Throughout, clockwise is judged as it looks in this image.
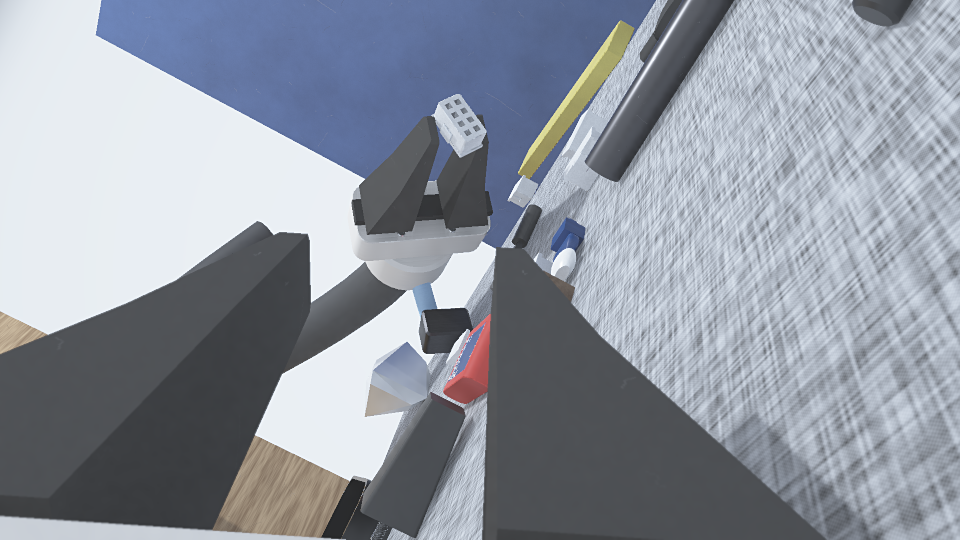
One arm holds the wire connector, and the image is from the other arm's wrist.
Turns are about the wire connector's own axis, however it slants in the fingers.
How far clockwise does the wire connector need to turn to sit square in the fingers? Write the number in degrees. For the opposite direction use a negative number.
+24
